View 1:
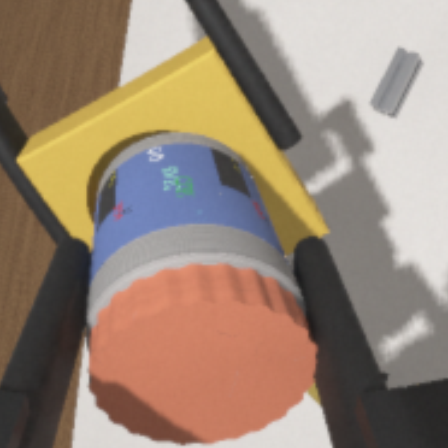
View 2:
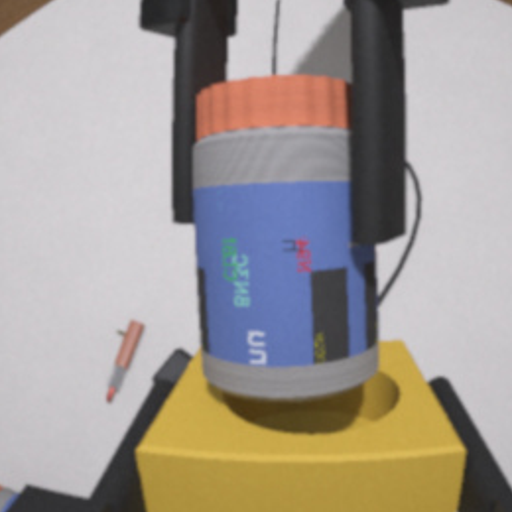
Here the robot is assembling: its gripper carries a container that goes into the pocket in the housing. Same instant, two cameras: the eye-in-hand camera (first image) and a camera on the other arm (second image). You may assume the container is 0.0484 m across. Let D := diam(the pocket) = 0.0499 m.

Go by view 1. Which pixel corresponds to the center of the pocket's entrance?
(163, 201)
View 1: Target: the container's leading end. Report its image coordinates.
(176, 199)
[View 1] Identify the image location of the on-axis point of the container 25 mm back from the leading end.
(183, 244)
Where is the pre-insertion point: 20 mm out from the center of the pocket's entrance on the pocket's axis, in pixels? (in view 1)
(162, 232)
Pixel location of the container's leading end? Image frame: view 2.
(291, 372)
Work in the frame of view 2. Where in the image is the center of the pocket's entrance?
(311, 390)
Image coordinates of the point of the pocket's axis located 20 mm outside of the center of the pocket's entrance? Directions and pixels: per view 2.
(311, 325)
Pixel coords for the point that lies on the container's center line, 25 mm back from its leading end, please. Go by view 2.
(287, 285)
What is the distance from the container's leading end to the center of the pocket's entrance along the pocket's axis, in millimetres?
6.4
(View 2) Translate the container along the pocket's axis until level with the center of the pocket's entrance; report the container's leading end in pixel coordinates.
(291, 392)
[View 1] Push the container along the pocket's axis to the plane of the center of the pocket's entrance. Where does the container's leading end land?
(176, 190)
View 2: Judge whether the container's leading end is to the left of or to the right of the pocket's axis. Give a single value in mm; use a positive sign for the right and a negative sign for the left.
-5.6
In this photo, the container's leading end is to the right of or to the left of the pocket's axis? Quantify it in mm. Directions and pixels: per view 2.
5.6 mm left
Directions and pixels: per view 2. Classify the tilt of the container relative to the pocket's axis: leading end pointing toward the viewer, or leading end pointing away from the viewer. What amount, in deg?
5 degrees toward
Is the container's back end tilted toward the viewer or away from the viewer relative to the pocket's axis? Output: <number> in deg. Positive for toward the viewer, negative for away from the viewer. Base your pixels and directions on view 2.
-5
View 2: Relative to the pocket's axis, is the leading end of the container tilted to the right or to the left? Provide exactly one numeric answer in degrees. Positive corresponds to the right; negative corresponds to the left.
2
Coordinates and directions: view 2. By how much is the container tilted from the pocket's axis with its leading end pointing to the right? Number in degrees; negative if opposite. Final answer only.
2
